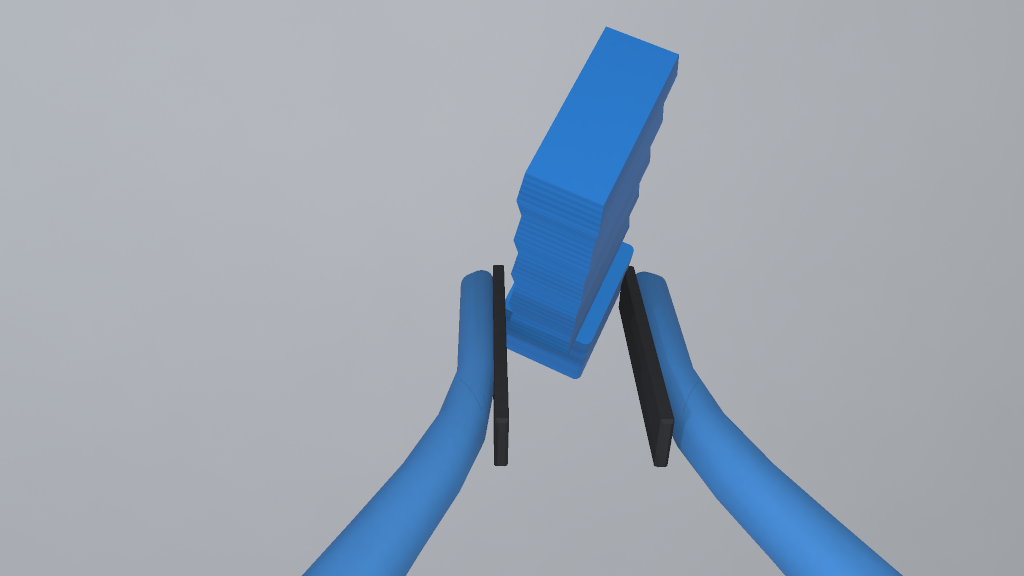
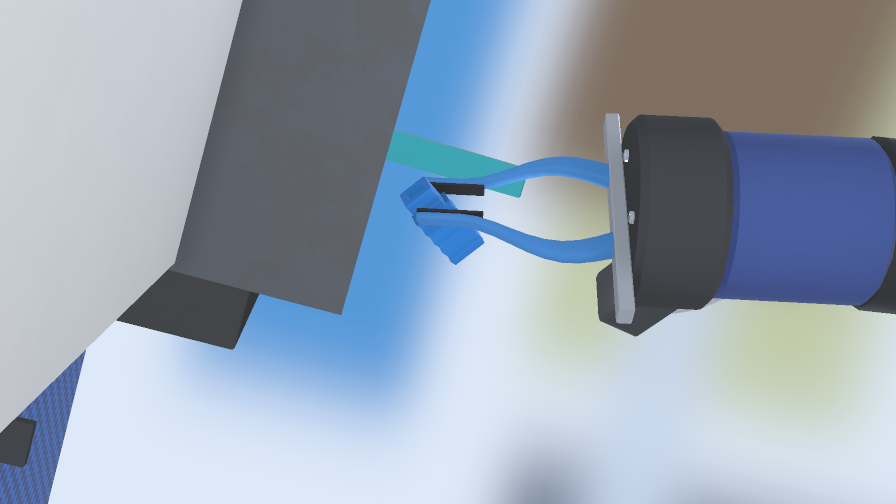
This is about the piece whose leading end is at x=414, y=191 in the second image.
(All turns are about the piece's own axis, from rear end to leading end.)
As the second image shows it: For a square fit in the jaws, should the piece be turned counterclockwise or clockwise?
clockwise
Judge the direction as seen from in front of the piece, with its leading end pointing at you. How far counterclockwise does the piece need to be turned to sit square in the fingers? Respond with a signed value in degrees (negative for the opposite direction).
-26
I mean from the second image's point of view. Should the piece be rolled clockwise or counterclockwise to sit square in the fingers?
clockwise
